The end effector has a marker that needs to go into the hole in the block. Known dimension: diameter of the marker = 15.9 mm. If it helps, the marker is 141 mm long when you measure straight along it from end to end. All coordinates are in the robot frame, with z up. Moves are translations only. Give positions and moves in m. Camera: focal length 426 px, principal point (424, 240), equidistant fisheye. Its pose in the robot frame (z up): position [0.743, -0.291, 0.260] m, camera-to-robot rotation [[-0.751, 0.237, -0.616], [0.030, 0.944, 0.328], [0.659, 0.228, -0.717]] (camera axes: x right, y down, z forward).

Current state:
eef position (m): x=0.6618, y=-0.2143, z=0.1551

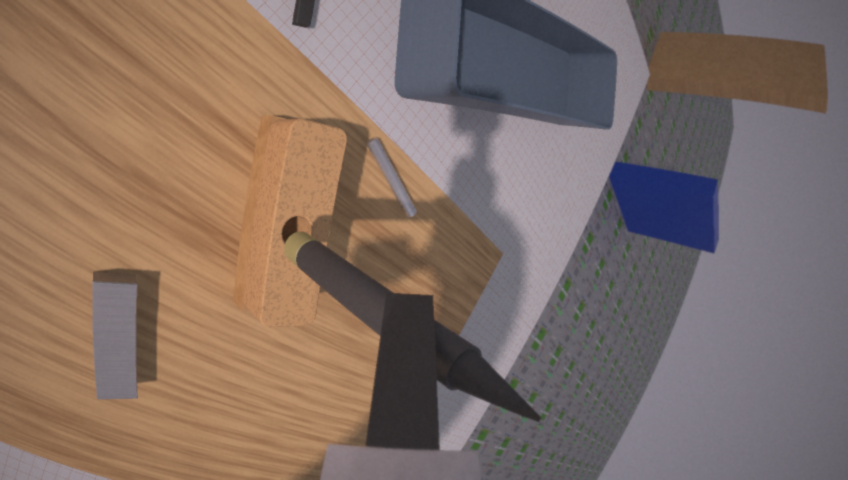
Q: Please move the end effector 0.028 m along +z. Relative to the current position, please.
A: x=0.0000, y=0.0000, z=0.0280
